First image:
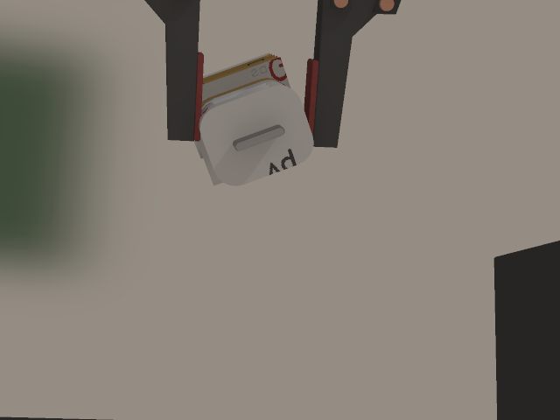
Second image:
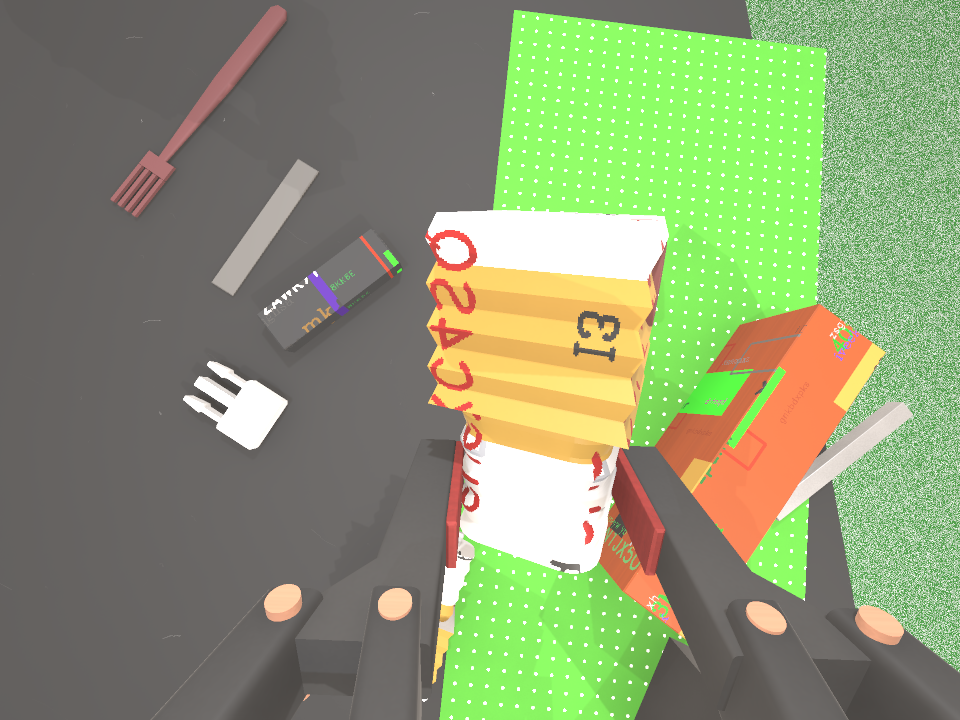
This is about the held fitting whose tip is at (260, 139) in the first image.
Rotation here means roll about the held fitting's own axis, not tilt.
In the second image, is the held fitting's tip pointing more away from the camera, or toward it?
away
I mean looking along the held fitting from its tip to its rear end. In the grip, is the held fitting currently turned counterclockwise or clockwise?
counterclockwise
